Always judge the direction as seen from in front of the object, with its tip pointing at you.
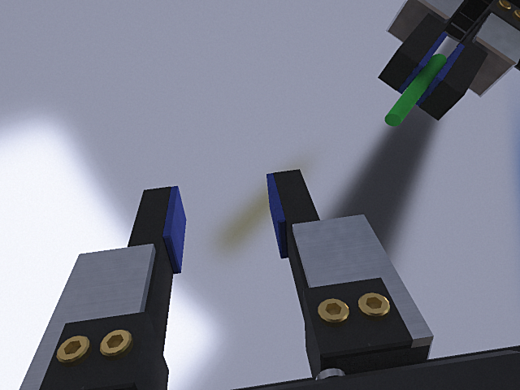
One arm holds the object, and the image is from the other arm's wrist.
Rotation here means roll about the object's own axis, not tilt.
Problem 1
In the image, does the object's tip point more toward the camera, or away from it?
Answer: Toward
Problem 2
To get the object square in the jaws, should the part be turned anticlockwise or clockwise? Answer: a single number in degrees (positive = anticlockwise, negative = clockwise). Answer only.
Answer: 11
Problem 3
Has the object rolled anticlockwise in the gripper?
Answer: No
